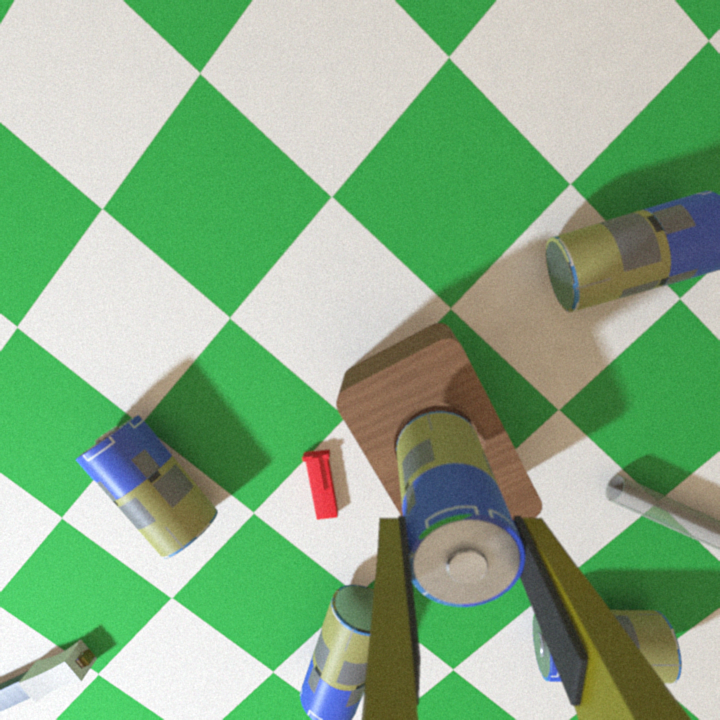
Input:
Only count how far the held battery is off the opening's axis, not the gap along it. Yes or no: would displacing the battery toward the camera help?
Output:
No
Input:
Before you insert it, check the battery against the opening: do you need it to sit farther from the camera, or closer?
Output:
Farther
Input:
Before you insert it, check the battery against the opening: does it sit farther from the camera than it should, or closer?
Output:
Closer
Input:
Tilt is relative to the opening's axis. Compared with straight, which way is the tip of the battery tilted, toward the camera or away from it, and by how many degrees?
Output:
Toward the camera, 5.9°
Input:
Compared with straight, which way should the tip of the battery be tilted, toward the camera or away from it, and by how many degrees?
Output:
Away from the camera, 5.9°
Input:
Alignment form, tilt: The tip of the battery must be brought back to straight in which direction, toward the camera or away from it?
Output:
The tip must be brought back 5.9° away from the camera.
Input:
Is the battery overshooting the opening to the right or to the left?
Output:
left
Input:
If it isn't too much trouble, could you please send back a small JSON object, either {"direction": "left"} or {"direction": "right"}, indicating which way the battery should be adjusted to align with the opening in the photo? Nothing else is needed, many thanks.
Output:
{"direction": "right"}
